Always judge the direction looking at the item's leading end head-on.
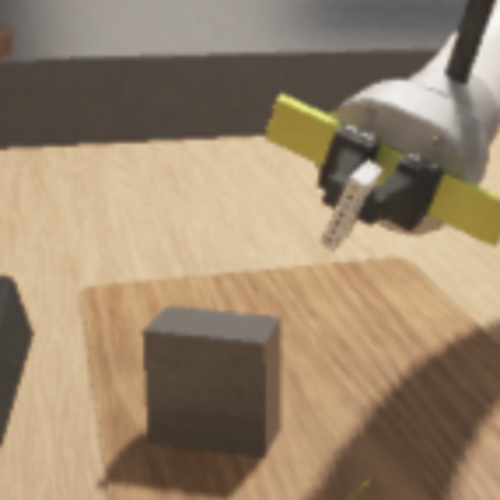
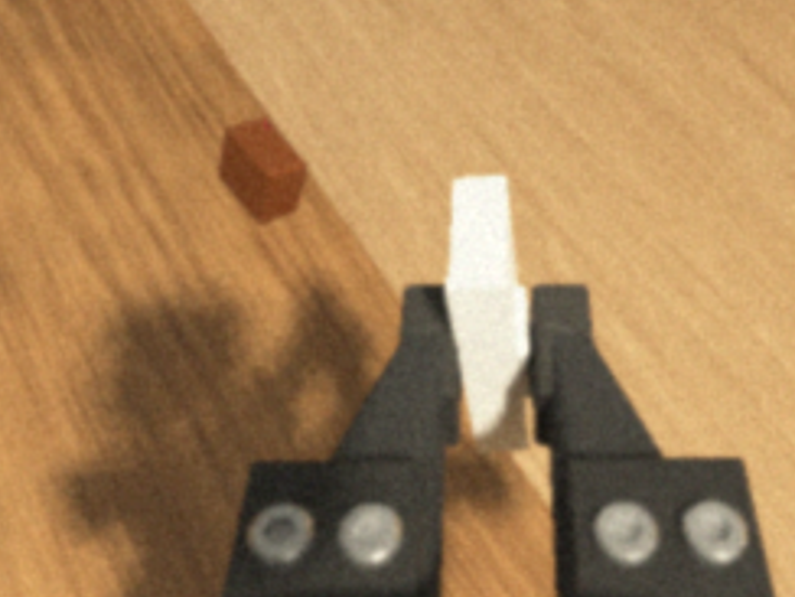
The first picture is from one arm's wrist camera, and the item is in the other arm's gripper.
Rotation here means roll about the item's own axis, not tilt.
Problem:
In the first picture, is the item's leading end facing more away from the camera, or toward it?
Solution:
toward

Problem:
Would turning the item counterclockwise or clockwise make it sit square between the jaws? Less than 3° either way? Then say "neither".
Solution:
counterclockwise

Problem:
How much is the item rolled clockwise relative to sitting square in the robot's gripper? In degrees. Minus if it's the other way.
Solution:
5
